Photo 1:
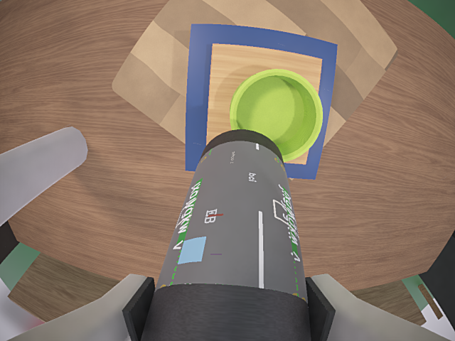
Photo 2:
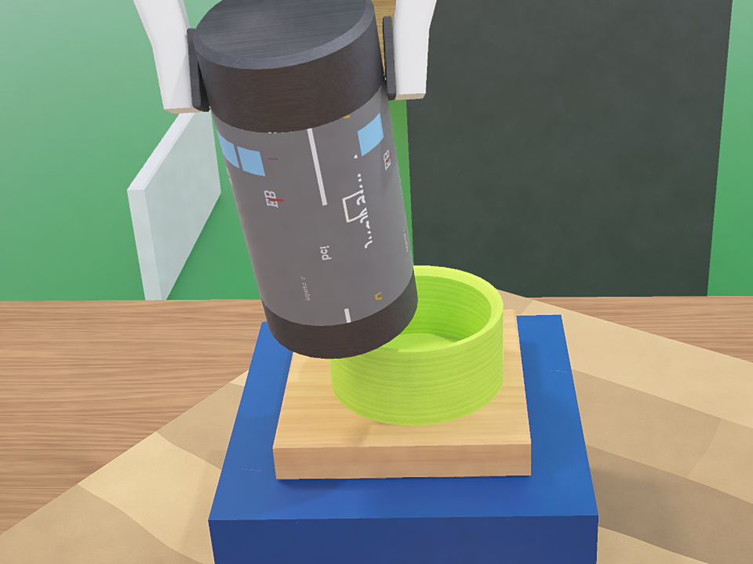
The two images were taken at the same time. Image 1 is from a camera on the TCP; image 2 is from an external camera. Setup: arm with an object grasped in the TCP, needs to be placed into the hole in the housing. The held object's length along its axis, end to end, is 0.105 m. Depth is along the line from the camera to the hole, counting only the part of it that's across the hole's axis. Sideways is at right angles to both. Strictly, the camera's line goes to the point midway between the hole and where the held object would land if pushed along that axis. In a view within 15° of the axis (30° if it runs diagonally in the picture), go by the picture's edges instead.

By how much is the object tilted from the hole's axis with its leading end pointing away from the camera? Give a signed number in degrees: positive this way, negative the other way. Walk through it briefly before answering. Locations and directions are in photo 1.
Leading end at (241, 165)
50 mm back along its center line: (236, 233)
If it were straight, that would be at (249, 215)
The difference has a component of 13.4 px further from the camera
At about 2.05 px/mm, that's 13.4 / 2.05 = 6.5 mm
Its rear end leans asin(6.5 / 50) = 7° that way, so its leading end points nearer to the camera
So: -7
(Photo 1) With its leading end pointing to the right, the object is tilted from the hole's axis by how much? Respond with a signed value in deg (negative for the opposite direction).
+10
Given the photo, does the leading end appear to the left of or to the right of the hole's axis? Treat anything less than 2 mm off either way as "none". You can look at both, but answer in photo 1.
left
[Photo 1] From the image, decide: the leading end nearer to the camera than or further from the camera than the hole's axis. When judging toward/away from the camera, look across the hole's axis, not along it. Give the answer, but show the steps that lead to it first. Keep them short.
Photo 1: leading end at (241, 165), hole at (278, 117)
Photo 2: leading end at (343, 310), hole at (413, 306)
Let g be the gap along the axis, d the offset away from photo 1's camera, and s the offset to the right in photo 1
s ≈ -34.3 mm
In photo 1 it looks -1.3 mm out along the axis: 0.28 g + 0.85 d + 0.44 s = -1.3
In photo 2 it looks -0.3 mm out along the axis: 0.88 g - 0.41 d + 0.26 s = -0.3
Solving: g = 15.0 mm, d = 11.3 mm
So: further
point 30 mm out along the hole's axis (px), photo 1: (292, 127)
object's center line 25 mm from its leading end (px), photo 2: (330, 250)
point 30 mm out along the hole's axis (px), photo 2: (410, 228)
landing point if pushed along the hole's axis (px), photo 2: (346, 350)
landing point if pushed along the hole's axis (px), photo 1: (240, 157)
